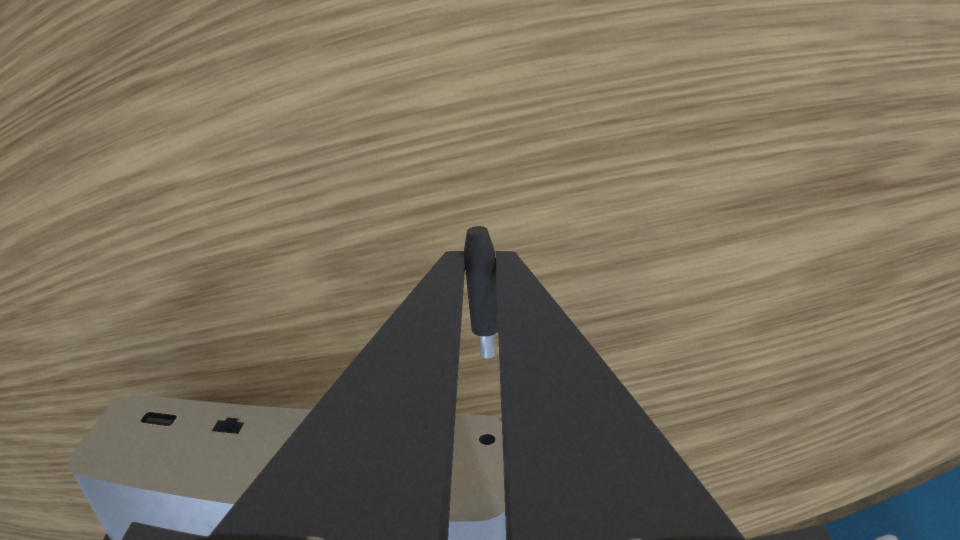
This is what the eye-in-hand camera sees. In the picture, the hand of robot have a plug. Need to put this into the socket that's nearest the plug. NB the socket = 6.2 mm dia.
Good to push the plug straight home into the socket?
Not yet. Tilt the plug's rear end 4° right and 4° to the far side, pivoting on its leading end. Then push it straight in.
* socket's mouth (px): (487, 439)
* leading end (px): (488, 355)
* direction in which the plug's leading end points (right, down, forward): [0.07, 0.88, 0.46]
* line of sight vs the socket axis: 48°
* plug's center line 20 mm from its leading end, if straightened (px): (488, 302)
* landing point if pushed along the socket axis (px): (487, 439)
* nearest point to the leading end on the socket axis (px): (487, 355)
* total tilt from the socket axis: 6°
